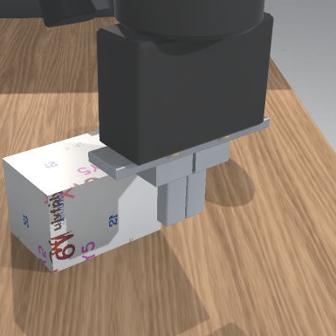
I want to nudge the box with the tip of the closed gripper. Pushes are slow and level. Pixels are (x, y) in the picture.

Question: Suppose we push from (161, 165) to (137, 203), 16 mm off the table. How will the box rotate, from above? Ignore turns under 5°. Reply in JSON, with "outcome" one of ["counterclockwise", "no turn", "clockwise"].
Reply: {"outcome": "clockwise"}
